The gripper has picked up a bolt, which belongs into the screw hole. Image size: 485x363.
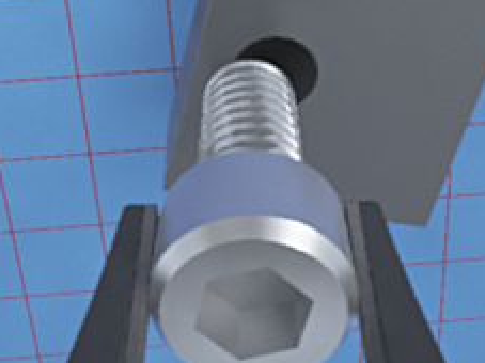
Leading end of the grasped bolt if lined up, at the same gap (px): (278, 97)
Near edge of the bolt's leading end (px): (243, 61)
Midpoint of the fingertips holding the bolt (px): (251, 210)
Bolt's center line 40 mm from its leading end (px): (252, 256)
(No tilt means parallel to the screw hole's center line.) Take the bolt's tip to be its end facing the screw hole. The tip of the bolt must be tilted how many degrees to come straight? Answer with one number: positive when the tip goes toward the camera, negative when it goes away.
+3°
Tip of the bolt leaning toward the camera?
No
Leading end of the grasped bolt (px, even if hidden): (248, 97)
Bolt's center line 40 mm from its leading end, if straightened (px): (265, 266)
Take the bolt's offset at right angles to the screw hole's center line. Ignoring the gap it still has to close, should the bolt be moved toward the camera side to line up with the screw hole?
No
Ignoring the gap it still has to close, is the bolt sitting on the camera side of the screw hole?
Yes
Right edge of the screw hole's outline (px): (318, 68)
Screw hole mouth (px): (274, 74)
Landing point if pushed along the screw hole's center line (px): (246, 74)
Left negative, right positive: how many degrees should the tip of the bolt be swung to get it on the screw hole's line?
-3°
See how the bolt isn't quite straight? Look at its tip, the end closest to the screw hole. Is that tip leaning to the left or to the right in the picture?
Right
